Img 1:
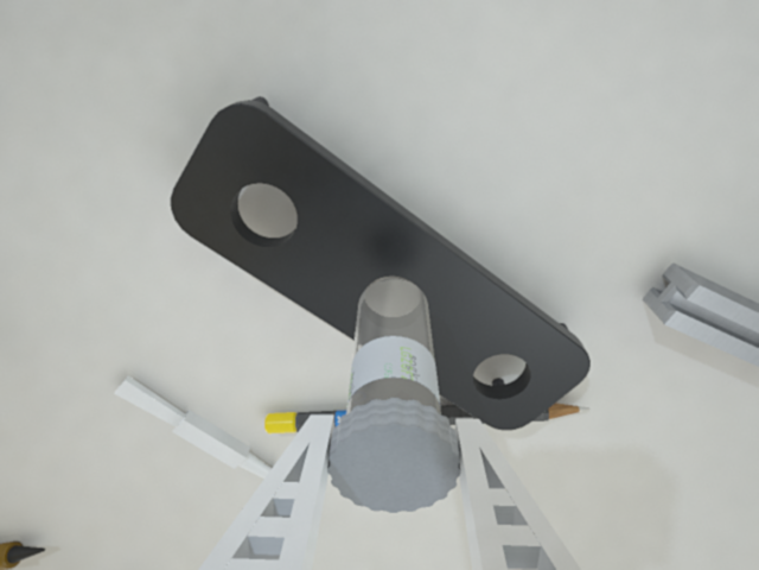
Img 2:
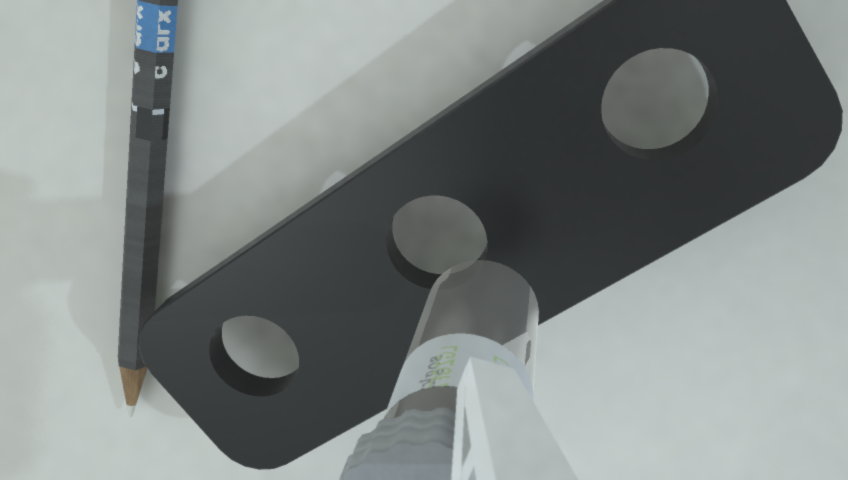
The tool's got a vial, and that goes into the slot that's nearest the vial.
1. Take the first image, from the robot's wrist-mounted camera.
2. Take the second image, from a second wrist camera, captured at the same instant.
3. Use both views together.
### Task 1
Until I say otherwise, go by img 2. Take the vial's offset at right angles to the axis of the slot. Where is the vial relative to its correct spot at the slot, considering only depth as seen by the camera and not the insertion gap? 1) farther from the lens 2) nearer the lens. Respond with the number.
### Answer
1

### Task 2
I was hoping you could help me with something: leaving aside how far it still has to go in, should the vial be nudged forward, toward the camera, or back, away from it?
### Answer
forward

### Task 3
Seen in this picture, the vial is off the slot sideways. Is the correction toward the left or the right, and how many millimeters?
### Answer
Toward the left, 10.2 mm

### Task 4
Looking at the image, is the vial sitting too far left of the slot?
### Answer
No

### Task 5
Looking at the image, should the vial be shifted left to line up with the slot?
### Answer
Yes

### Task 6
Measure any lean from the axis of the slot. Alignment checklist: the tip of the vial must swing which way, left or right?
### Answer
left

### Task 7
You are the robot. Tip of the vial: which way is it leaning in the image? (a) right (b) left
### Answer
a
